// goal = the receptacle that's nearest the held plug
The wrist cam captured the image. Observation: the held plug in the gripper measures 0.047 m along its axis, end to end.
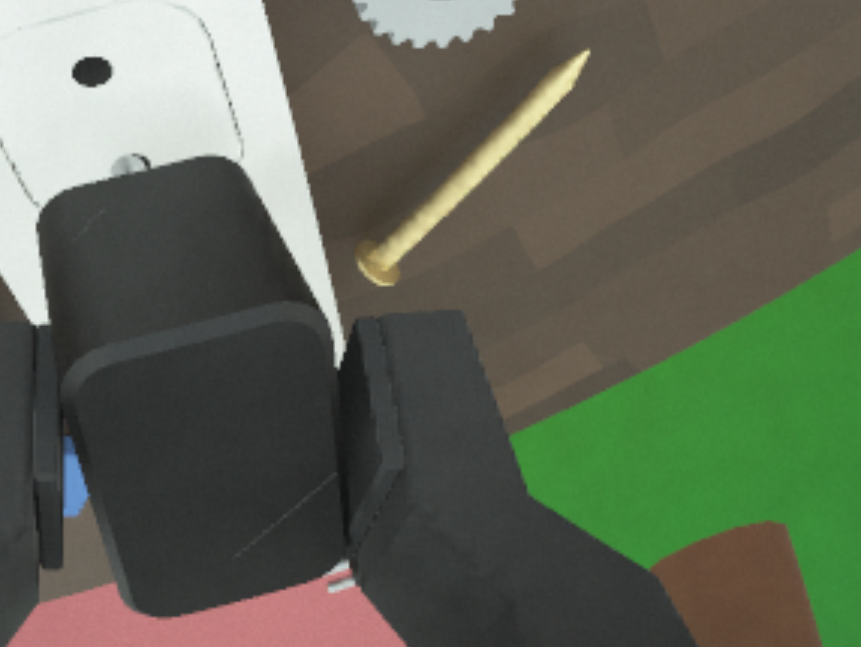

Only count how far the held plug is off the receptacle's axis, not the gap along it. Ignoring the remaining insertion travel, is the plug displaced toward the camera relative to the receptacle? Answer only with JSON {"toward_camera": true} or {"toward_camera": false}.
{"toward_camera": false}
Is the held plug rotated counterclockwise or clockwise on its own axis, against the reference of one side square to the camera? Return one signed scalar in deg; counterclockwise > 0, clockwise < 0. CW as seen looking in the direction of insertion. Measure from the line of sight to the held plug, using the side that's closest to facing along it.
-4.5
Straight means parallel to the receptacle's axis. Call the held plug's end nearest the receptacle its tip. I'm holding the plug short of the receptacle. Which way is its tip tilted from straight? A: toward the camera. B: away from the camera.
B
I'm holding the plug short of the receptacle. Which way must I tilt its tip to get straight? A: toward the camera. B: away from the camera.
A
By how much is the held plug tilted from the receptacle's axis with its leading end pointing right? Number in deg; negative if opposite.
-5.3
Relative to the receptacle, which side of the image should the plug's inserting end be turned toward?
Right
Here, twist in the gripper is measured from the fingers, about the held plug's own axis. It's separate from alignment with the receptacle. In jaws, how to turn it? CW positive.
+11.9°
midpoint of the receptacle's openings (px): (113, 121)
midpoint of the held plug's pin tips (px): (141, 233)
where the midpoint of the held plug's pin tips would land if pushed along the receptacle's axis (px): (131, 149)
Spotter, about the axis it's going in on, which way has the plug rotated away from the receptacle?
Clockwise
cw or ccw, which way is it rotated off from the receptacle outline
cw
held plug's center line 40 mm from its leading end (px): (206, 437)
